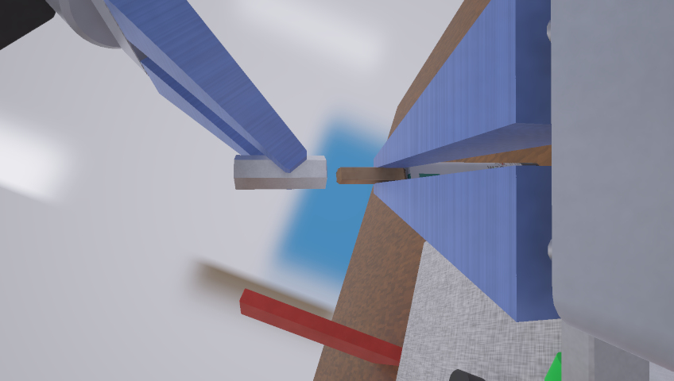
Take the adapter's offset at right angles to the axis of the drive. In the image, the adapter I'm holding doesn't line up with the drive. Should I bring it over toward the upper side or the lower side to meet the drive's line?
lower
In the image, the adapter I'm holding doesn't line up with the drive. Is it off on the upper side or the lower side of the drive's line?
upper
